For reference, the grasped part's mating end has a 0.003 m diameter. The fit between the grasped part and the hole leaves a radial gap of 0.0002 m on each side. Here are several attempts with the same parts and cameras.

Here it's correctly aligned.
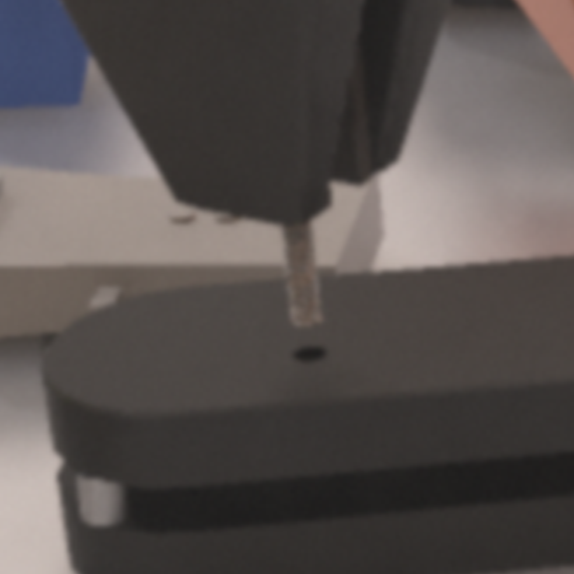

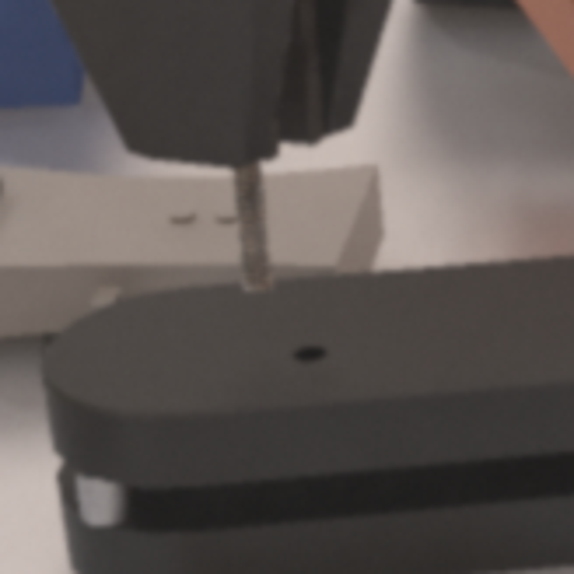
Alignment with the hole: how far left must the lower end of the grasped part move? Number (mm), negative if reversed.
-4.3
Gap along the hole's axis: 6.1 mm

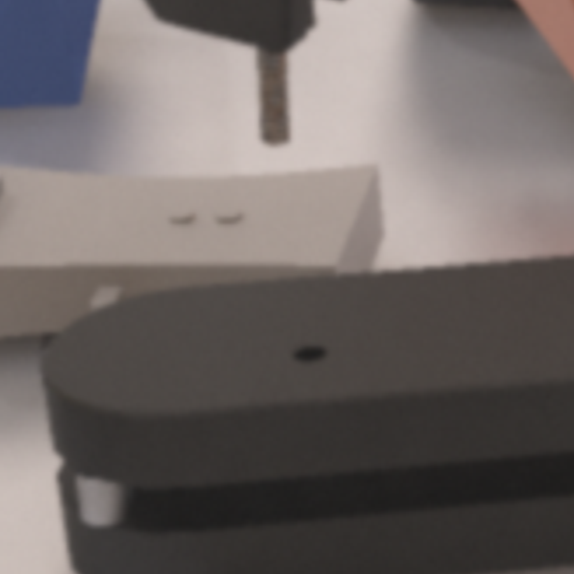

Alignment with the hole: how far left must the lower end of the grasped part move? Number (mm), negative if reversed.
-1.1
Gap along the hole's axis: 21.7 mm

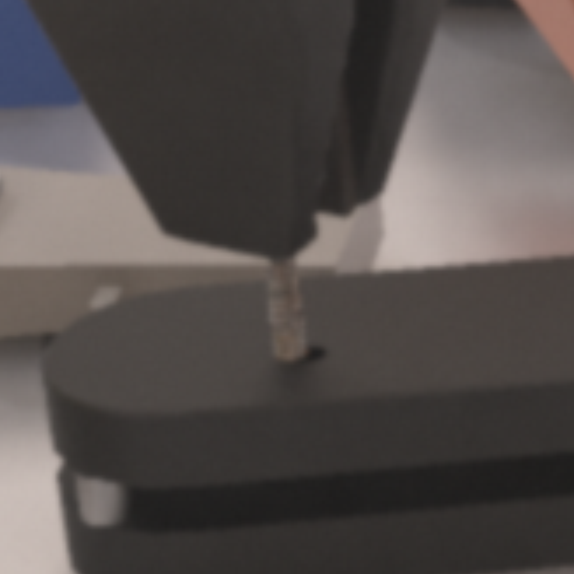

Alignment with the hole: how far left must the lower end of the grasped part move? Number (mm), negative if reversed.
-1.9
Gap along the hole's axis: 0.2 mm

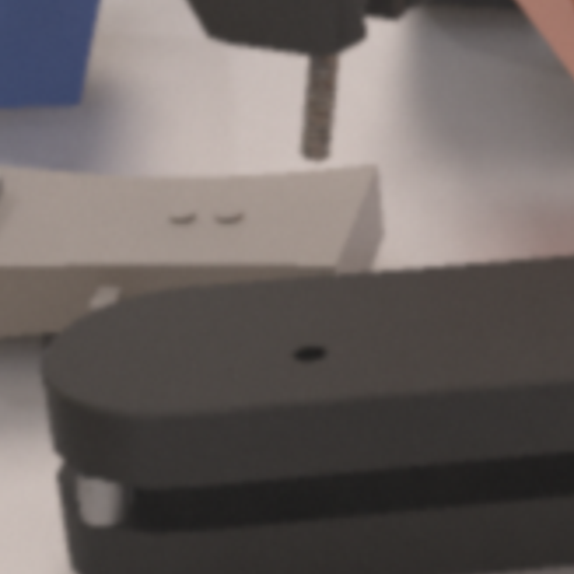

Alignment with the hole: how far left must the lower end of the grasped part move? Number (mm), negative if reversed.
+2.4
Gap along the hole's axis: 20.4 mm

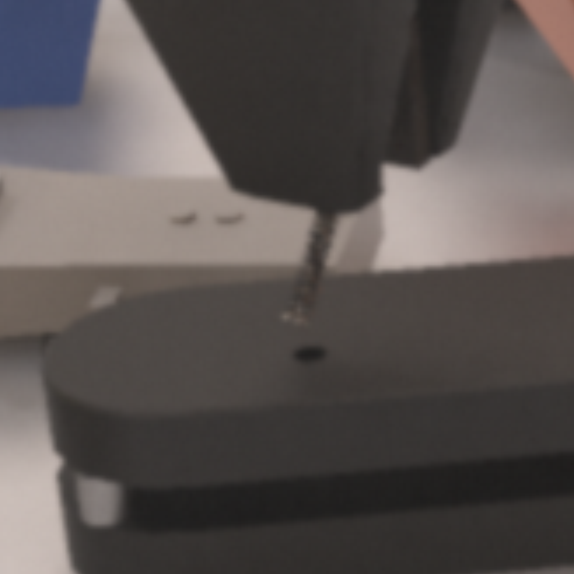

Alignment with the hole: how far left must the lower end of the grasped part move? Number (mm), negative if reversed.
-0.9
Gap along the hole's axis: 3.2 mm

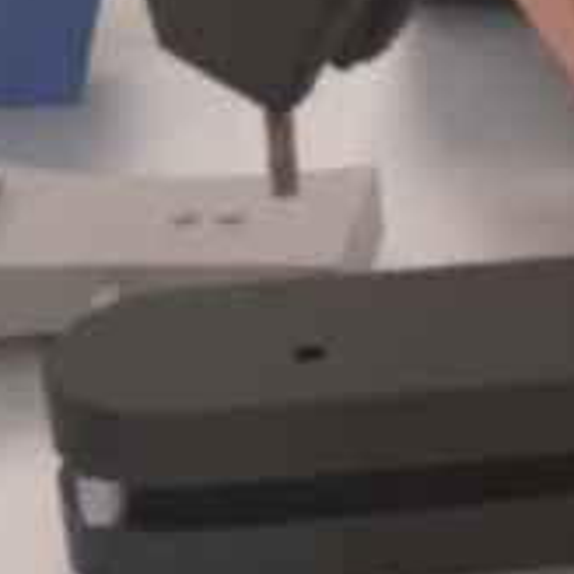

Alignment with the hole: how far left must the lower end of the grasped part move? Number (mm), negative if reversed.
-0.8
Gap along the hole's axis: 16.9 mm

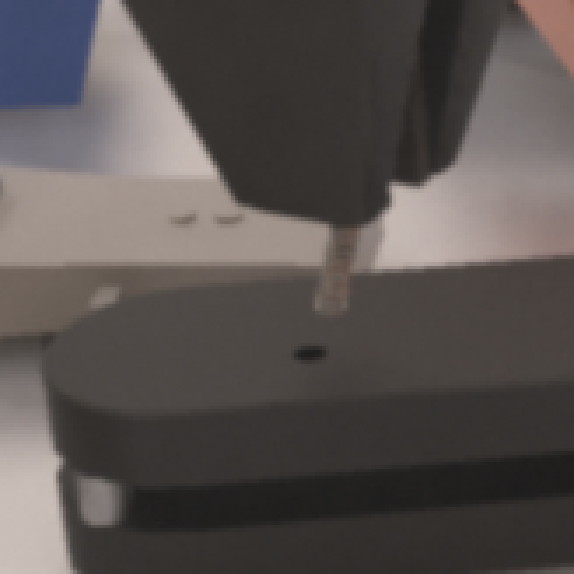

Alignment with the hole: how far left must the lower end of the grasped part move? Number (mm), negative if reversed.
+2.3
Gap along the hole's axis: 3.8 mm
